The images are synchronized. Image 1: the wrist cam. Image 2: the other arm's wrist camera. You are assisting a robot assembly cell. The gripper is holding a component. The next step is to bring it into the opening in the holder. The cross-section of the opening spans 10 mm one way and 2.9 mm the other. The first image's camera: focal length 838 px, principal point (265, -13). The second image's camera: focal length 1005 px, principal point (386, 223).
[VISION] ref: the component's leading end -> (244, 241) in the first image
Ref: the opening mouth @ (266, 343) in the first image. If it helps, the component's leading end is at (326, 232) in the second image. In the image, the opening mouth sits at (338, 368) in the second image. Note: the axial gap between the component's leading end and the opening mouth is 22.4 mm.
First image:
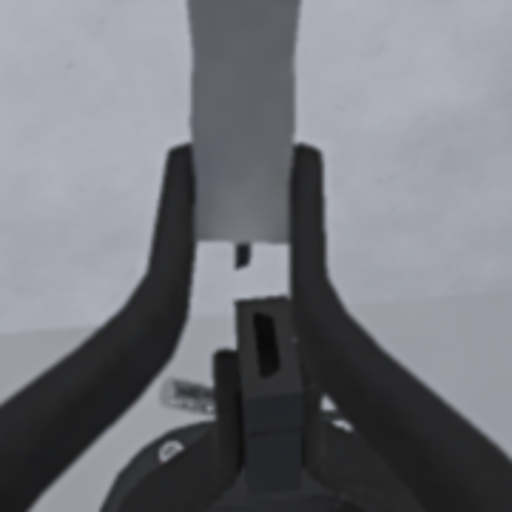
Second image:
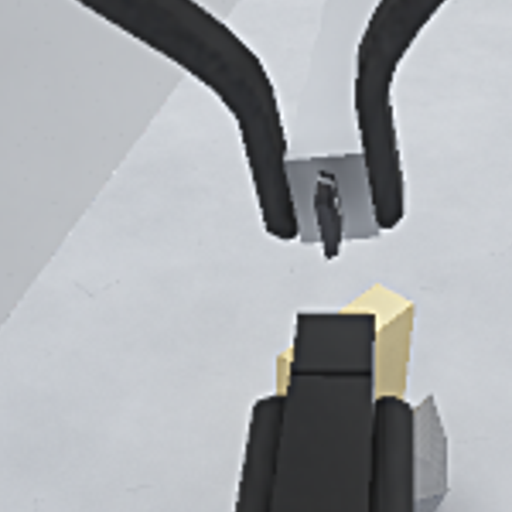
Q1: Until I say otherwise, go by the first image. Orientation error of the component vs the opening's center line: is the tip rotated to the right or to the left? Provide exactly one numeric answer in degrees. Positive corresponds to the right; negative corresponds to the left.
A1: -2

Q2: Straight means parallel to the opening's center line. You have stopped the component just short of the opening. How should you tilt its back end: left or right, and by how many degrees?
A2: Left, 2°

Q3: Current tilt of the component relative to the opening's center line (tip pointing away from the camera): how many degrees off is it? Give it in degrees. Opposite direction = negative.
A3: -1

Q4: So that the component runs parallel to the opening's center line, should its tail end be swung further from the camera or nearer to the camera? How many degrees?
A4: 1° nearer

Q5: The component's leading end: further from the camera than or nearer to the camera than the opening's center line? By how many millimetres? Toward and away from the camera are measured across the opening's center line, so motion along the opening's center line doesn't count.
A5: 1.4 mm nearer

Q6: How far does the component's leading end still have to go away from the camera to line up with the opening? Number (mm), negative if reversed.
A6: +1.4

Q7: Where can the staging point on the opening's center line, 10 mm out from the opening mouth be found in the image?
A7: (265, 296)

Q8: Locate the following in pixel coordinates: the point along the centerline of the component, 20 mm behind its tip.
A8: (245, 112)

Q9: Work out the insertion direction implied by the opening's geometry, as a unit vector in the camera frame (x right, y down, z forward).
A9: [0.01, 0.83, 0.55]

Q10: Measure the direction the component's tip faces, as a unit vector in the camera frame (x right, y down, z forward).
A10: [-0.02, 0.84, 0.54]

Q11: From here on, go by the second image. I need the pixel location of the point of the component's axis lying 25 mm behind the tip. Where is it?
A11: (343, 131)

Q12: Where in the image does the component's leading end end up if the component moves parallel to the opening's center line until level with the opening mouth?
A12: (312, 359)

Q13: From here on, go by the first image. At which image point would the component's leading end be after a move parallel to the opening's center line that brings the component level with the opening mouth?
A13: (248, 353)

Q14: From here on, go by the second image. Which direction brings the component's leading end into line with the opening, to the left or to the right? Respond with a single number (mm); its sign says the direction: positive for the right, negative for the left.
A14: +2.7

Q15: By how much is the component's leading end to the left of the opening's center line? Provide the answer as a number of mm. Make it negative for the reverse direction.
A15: +2.7

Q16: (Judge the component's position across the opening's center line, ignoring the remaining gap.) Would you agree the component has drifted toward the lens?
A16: Yes

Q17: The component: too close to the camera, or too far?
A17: Too close
